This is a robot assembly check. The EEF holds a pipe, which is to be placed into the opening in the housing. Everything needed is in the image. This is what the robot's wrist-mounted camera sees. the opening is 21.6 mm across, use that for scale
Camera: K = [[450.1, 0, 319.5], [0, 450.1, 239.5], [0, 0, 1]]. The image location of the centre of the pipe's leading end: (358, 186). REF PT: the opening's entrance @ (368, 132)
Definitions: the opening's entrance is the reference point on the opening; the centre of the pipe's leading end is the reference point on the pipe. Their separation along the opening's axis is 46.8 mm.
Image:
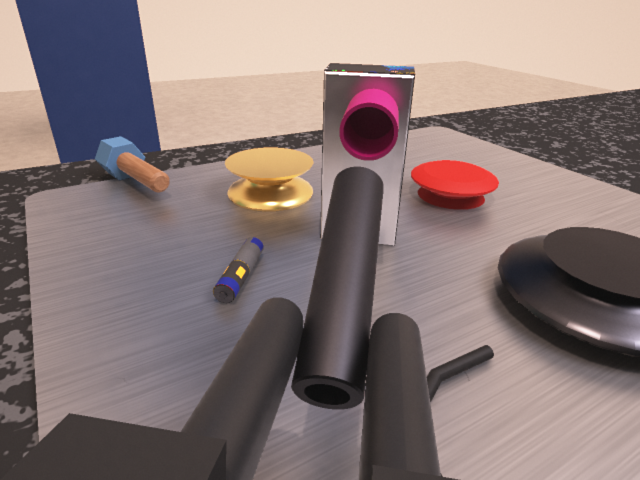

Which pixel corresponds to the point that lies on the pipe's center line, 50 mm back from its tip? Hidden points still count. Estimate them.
(340, 307)
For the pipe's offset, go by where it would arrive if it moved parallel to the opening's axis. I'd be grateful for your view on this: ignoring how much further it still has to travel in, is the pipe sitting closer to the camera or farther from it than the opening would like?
farther
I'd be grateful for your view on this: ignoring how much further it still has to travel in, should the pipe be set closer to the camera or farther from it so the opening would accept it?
closer
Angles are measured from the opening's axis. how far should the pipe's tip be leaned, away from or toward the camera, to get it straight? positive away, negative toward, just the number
+18°
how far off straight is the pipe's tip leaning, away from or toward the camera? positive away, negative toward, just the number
-18°
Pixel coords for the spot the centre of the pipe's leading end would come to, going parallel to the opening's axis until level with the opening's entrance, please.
(367, 144)
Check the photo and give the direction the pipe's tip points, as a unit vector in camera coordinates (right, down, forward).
[0.16, -0.73, 0.67]
